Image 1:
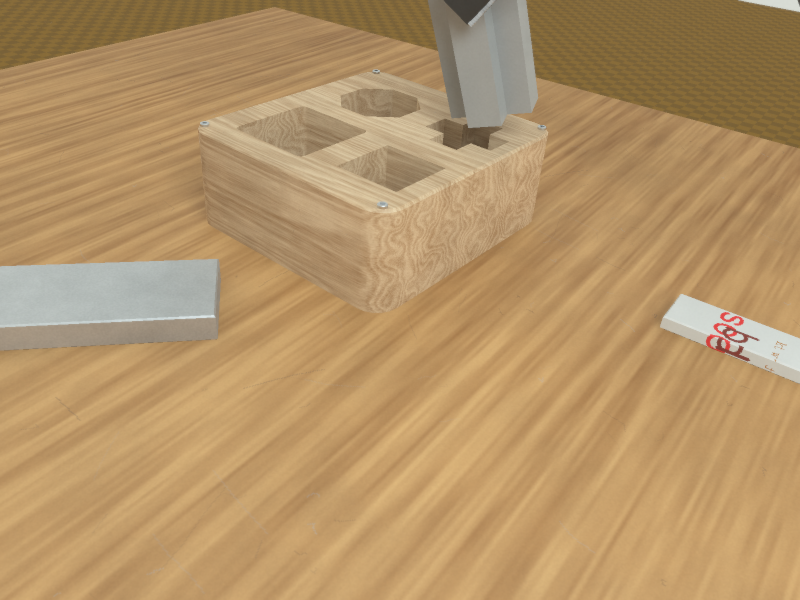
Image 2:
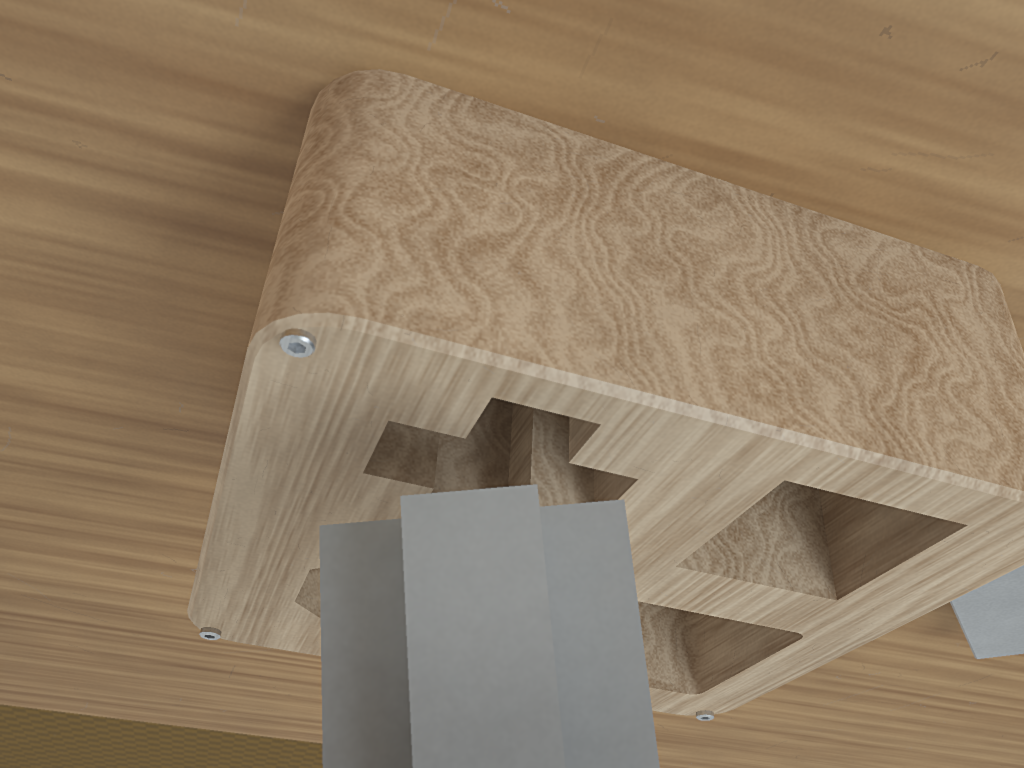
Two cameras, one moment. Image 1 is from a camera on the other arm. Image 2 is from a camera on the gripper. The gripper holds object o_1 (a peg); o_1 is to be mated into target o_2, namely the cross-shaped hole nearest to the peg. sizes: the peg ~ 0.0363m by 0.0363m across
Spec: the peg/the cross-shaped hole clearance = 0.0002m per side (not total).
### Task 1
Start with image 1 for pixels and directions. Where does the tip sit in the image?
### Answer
(494, 108)
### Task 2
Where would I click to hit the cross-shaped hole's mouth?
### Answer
(466, 133)
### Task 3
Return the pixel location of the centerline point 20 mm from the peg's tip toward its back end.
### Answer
(487, 64)
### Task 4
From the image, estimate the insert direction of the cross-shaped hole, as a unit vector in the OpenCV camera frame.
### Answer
[-0.06, 0.82, 0.57]
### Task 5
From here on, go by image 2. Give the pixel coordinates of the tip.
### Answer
(474, 525)
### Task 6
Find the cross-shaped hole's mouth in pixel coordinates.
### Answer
(499, 476)
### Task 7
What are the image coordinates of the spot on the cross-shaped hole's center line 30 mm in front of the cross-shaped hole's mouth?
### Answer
(486, 684)
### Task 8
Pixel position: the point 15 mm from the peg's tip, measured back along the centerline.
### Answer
(483, 648)
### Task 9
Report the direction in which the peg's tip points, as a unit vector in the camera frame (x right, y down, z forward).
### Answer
[-0.09, -0.93, 0.35]
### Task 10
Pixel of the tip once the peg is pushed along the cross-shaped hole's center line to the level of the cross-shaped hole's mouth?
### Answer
(481, 435)
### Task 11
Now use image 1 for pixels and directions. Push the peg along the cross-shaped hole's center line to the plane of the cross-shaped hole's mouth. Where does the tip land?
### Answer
(490, 136)
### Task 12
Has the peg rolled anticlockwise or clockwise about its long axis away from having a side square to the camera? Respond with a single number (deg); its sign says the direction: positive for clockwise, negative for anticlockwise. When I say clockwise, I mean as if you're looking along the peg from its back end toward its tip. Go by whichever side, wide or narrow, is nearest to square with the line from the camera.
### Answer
17
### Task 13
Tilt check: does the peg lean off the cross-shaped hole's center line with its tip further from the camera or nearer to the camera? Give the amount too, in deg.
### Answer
4° further
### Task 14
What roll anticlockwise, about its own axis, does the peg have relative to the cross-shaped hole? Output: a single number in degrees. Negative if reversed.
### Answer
21
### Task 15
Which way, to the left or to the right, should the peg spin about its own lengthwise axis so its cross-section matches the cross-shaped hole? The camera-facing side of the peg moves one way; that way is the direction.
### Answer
Left
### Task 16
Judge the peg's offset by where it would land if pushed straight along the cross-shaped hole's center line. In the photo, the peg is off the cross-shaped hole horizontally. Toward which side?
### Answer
The right side
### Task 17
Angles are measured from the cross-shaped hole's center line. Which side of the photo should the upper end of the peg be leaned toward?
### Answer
The right.
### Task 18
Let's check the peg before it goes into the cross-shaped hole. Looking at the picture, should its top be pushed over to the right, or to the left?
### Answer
Right
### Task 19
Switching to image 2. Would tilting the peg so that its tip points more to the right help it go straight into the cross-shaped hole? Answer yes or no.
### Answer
yes
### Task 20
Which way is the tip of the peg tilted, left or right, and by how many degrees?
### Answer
Left, 8 degrees
